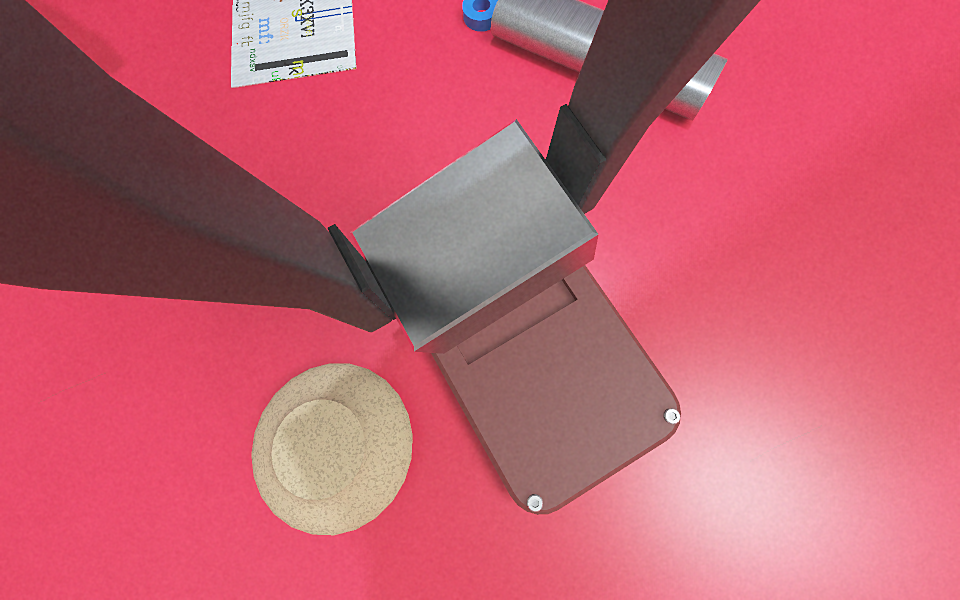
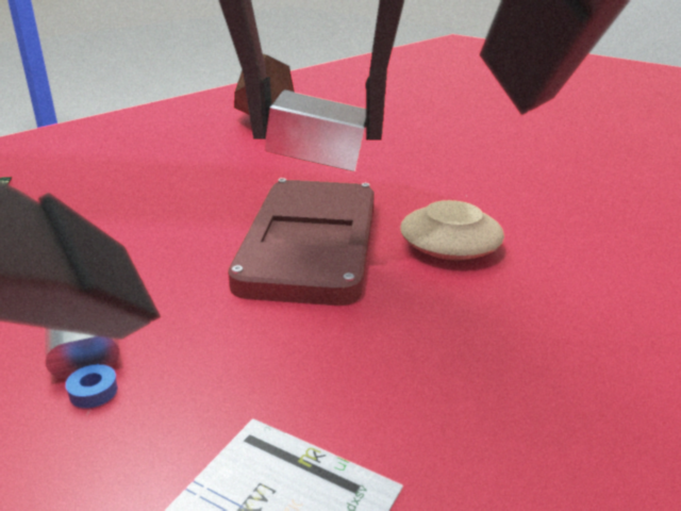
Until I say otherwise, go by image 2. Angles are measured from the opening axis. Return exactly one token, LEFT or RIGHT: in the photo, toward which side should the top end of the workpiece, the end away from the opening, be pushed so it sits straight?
LEFT
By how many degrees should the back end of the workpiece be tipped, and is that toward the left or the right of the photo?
10°, toward the left.
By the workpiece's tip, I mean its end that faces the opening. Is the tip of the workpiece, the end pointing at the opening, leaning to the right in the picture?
No
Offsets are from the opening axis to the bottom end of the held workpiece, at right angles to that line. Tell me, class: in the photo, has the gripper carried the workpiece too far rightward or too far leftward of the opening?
It has carried it too far rightward.
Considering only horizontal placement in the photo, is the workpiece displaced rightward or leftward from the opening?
It's displaced rightward.
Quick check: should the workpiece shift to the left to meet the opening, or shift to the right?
It should shift to the left.
